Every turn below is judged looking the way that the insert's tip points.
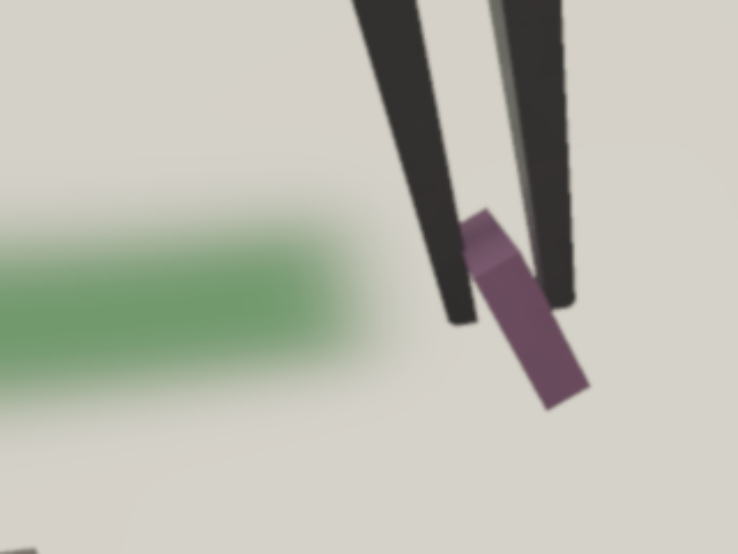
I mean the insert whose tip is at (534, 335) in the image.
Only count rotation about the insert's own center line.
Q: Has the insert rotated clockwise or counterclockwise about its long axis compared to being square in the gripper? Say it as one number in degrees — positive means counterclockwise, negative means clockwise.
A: -20
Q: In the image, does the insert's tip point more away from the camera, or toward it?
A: toward
